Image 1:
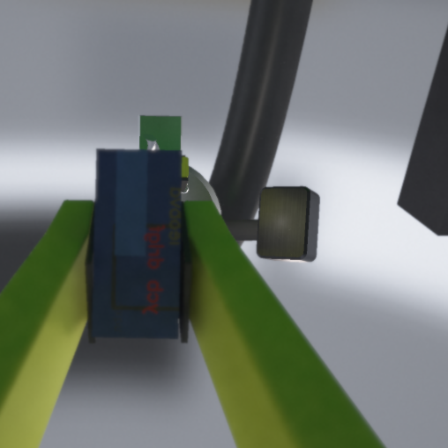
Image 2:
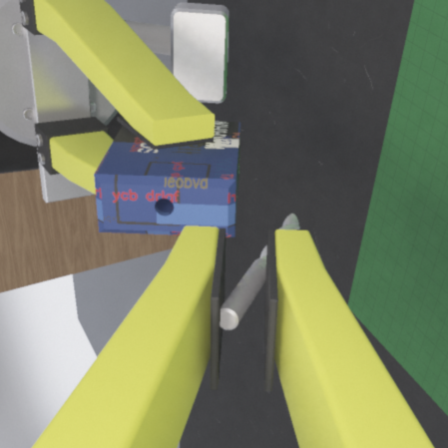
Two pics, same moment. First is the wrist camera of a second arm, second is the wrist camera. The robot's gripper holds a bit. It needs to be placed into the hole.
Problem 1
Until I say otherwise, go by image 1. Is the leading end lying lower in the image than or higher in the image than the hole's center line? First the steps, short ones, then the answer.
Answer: Leading end at (149, 137), hole at (145, 251)
Gap along the axis ≈ 7.0 mm
Pushed straight in, it lands at (149, 132)
Its miss has a component of 119.2 px up in the image
Scale that way ≈ 3.58 px/mm
Offset = 119.2 / 3.58 = 33.3 mm
Final answer: Higher
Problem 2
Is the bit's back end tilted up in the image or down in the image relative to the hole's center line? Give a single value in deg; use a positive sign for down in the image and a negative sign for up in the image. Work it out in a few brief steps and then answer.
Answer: Leading end at (149, 137)
10 mm back along its center line: (153, 152)
If it were straight, that would be at (150, 144)
The difference has a component of 8.5 px down in the image
At about 3.24 px/mm, that's 8.5 / 3.24 = 2.6 mm
Its back end leans asin(2.6 / 10) = 15° that way, so its leading end points up in the image
Final answer: +15
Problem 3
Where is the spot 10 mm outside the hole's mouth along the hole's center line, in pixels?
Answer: (145, 252)
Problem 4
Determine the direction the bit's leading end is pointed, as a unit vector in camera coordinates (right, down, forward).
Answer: [-0.08, -0.28, -0.96]
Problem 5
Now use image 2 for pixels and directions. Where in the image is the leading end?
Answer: (294, 221)
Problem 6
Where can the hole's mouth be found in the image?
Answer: (164, 207)
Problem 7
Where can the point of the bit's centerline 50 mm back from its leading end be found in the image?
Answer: (237, 303)
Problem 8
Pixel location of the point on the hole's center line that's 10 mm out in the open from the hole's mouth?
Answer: (159, 223)
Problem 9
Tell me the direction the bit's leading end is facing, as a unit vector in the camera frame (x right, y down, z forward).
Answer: [0.23, -0.39, 0.89]
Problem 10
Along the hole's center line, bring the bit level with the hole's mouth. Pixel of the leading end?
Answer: (293, 210)
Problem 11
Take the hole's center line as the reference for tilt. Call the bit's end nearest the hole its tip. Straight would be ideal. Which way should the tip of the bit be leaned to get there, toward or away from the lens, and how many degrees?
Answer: Toward the lens, 4°
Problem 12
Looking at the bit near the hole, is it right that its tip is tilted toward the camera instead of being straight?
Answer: No
